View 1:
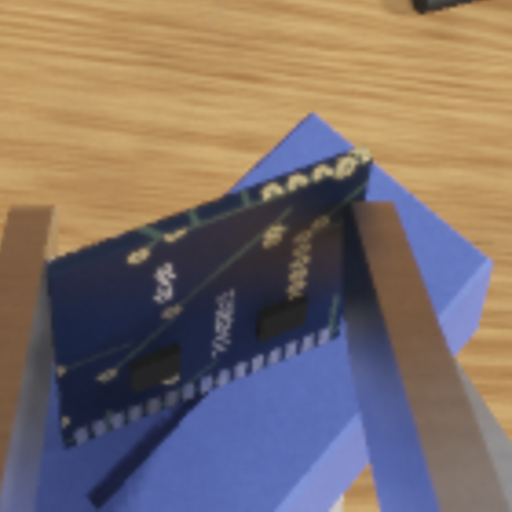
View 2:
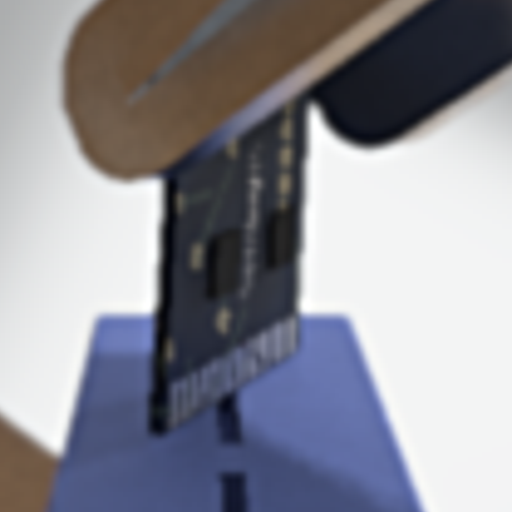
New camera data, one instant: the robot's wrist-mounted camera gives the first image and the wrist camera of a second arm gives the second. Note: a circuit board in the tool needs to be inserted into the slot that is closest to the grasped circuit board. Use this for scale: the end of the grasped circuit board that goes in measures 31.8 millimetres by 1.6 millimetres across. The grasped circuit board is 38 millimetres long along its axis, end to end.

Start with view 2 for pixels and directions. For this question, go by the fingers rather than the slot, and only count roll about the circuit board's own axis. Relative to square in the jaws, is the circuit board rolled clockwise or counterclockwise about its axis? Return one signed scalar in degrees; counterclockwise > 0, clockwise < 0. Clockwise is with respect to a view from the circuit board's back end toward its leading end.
20

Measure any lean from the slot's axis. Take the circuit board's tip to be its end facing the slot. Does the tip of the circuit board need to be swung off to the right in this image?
Yes.

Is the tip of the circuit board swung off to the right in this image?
No.

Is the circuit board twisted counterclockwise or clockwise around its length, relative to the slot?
clockwise

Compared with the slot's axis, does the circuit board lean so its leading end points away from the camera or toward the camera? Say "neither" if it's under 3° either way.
neither
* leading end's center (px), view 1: (203, 385)
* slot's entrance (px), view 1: (202, 385)
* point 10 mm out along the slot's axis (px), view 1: (203, 339)
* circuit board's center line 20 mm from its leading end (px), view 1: (208, 300)
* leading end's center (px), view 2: (229, 390)
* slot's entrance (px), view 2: (227, 393)
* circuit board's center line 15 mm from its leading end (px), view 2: (238, 224)
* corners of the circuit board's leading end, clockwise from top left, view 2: (146, 434), (283, 350), (298, 352), (163, 438)
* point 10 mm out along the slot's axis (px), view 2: (227, 281)
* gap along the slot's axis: 0.3 mm
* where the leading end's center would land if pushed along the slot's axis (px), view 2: (229, 393)
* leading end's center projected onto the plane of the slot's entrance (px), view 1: (203, 386)
